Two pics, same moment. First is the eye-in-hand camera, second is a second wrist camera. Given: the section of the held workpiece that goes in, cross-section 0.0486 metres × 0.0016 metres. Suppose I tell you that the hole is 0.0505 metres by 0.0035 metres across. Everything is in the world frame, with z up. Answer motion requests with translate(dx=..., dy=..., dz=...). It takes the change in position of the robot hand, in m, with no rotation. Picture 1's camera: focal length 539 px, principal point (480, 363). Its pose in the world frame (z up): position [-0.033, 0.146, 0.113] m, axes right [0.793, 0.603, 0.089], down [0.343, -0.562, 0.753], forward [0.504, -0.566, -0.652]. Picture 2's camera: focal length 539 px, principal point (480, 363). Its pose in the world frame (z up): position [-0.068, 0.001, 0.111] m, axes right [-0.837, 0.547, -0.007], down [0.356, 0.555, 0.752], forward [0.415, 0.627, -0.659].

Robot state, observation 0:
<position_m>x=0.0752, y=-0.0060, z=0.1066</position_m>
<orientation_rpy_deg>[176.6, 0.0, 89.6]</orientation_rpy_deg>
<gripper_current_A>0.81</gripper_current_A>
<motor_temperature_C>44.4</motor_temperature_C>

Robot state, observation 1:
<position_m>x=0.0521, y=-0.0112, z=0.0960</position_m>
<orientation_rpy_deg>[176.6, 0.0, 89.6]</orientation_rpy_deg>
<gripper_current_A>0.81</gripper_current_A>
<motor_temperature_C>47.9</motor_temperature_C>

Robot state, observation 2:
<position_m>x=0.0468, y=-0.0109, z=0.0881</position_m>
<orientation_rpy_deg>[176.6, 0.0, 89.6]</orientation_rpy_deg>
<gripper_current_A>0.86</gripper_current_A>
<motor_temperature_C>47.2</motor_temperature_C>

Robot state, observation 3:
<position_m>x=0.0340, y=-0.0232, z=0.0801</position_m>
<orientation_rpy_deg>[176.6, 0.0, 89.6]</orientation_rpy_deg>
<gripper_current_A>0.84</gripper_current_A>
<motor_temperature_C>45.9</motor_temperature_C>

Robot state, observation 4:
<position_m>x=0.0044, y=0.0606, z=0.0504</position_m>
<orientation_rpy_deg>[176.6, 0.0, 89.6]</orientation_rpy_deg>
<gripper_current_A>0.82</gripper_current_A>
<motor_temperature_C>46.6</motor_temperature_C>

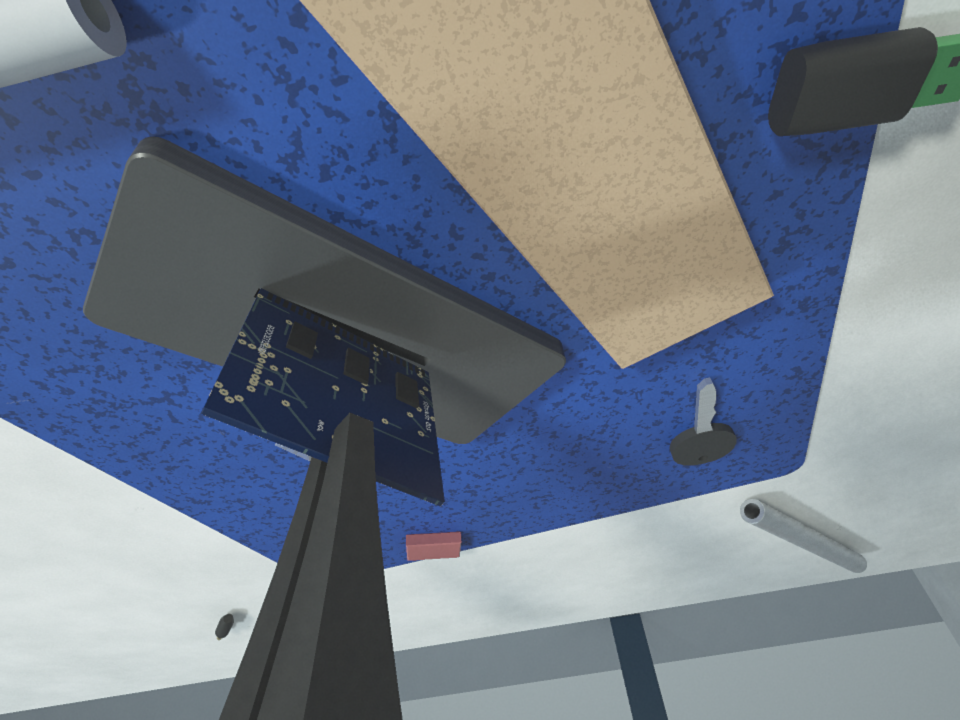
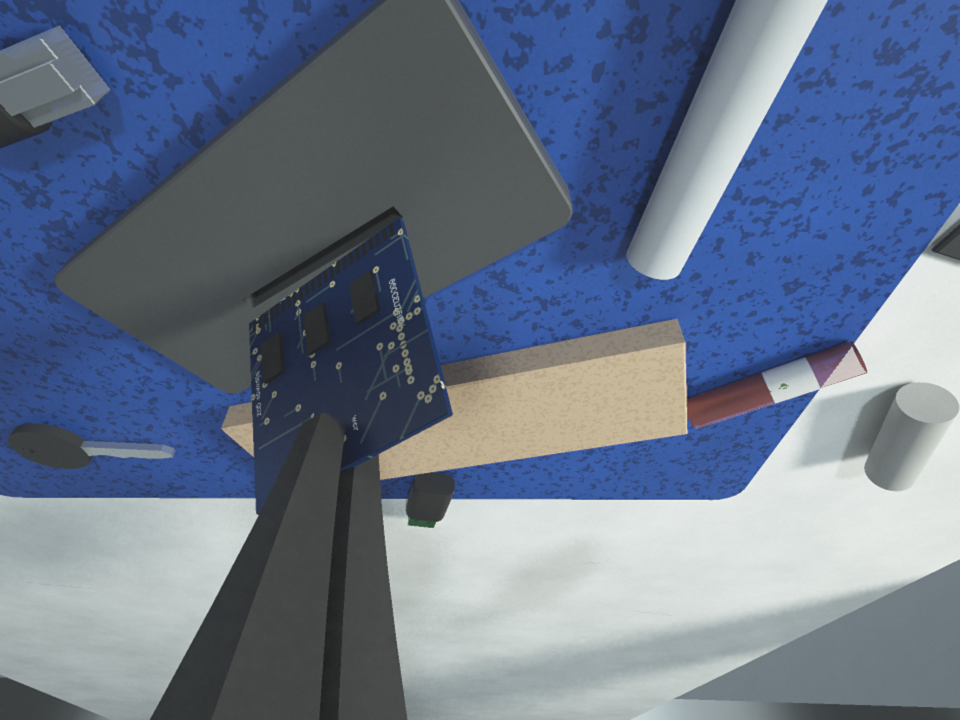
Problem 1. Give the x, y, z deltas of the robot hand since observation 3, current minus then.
x=-0.0296, y=0.0838, z=-0.0297
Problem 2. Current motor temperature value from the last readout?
46.6 C
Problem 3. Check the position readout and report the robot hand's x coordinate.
0.0044
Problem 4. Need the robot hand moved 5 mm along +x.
translate(dx=0.0050, dy=0.0000, dz=0.0000)
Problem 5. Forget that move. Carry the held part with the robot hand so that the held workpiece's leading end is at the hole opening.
translate(dx=0.0007, dy=-0.0019, dz=-0.0034)
